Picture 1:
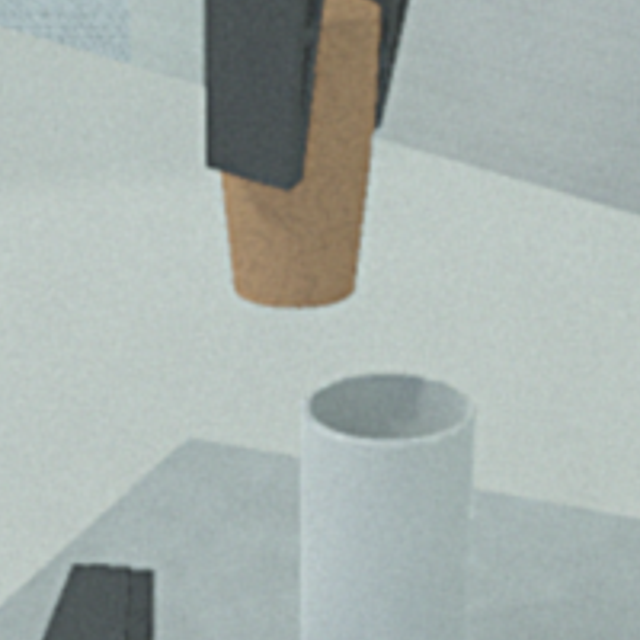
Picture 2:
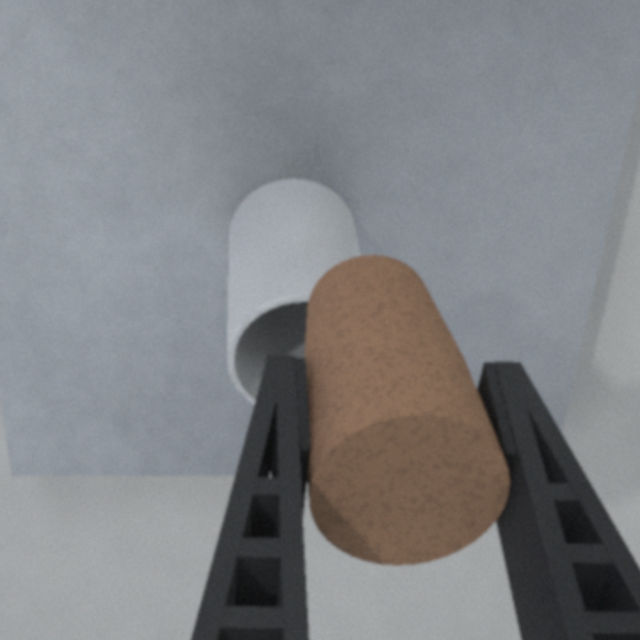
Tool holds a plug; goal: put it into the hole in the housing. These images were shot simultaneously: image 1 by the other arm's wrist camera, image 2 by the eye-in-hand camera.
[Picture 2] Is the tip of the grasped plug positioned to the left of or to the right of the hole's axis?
Right
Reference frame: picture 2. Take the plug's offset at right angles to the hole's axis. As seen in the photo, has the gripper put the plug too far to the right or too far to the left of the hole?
It has put it too far to the right.
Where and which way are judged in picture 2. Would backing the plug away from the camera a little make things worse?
No
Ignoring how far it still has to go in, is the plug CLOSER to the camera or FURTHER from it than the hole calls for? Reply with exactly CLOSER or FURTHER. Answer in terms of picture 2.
CLOSER
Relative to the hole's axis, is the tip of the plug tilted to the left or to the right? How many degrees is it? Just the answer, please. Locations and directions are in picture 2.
1 degree left
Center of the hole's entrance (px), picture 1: (388, 406)
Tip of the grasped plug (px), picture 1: (294, 287)
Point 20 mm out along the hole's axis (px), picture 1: (390, 281)
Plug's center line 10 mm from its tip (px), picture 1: (294, 225)
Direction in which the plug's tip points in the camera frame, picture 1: [-0.01, 0.89, 0.46]
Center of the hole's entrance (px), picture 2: (302, 360)
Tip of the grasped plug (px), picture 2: (368, 307)
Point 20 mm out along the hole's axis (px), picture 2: (308, 431)
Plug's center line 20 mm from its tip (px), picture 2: (384, 383)
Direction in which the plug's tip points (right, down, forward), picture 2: [-0.04, -0.57, 0.82]
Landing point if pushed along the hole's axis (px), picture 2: (360, 266)
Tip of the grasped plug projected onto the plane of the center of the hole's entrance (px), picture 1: (295, 365)
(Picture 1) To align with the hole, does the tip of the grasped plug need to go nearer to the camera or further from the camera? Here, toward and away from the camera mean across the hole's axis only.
Nearer
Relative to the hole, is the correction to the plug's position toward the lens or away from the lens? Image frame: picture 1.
Toward the lens
